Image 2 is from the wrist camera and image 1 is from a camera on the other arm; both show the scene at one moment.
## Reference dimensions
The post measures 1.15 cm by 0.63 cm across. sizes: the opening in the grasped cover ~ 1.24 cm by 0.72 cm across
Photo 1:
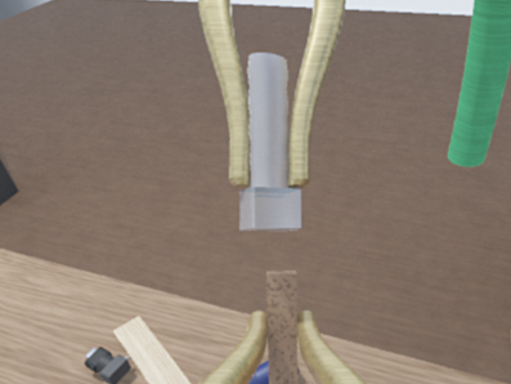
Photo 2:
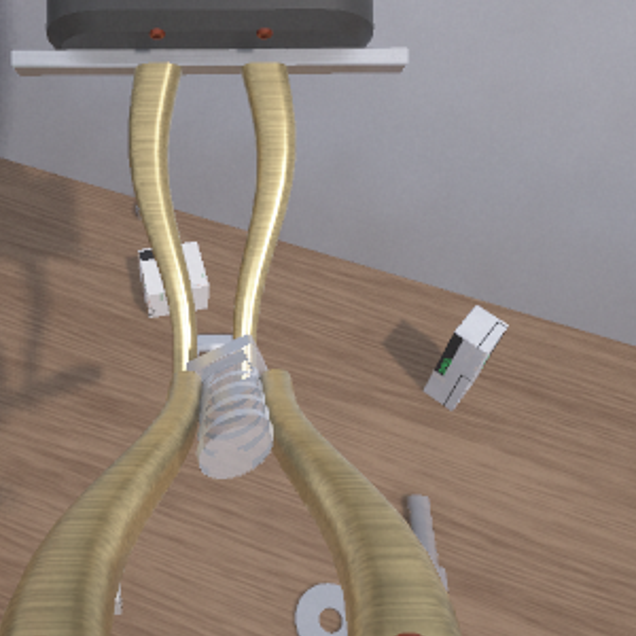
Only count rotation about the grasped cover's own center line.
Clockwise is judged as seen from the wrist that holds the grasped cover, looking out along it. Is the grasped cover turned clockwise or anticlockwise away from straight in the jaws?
anticlockwise
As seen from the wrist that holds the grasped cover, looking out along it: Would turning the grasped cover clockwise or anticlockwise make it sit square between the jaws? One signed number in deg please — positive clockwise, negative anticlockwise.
25
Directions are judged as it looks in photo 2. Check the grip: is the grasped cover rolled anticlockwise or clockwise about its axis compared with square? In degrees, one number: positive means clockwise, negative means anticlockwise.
-25
